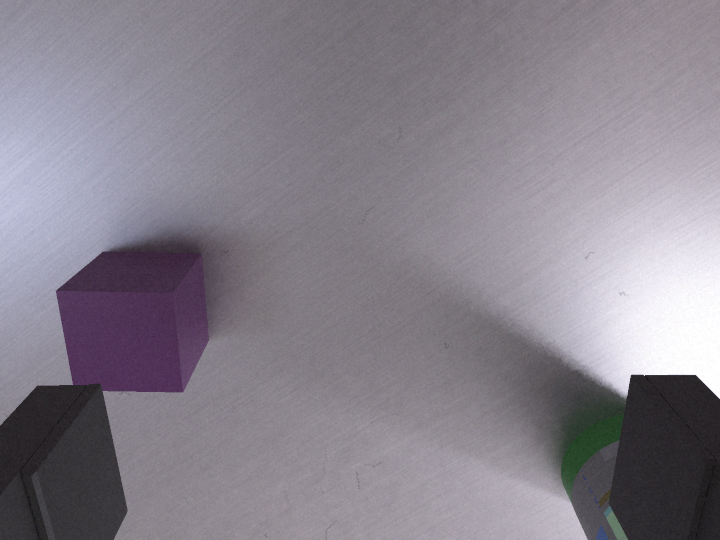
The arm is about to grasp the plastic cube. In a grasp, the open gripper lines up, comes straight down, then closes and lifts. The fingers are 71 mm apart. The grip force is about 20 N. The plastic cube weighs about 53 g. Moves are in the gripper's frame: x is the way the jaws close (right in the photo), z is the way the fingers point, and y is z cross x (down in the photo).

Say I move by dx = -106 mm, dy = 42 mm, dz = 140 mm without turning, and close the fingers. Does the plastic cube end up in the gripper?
No

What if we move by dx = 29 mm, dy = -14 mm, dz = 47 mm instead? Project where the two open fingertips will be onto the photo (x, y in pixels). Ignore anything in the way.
[333, 245] and [677, 239]

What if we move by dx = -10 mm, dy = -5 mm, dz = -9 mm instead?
[4, 467] and [575, 457]
